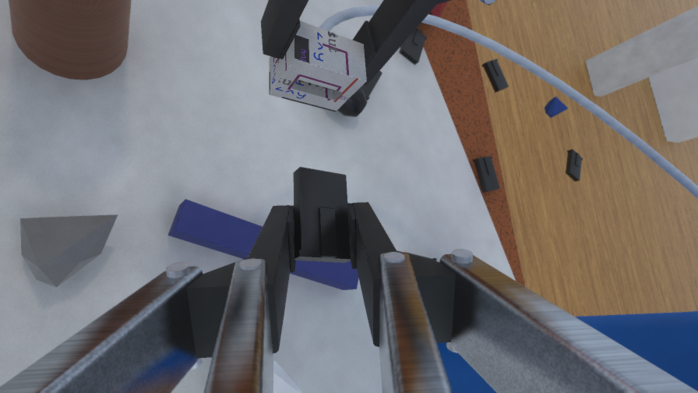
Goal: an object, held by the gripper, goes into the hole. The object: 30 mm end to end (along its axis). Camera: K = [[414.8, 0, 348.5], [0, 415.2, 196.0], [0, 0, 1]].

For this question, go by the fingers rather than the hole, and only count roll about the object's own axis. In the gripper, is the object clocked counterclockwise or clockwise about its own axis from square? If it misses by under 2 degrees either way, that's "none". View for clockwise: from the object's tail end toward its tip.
Clockwise

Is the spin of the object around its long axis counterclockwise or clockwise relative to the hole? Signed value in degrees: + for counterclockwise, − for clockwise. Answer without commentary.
0
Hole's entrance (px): (317, 90)
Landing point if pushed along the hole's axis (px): (317, 90)
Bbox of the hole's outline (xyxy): [290, 79, 343, 100]

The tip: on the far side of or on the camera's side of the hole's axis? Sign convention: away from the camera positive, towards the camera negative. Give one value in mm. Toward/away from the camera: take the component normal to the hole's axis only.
0
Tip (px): (320, 173)

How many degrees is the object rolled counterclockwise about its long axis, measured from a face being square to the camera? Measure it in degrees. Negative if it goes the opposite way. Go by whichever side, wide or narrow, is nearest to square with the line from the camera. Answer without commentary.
-28
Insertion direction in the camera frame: [-0.06, -0.94, 0.33]
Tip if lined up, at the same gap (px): (320, 173)
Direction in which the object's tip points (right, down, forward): [-0.06, -0.94, 0.33]
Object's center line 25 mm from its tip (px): (322, 244)
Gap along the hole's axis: 33 mm
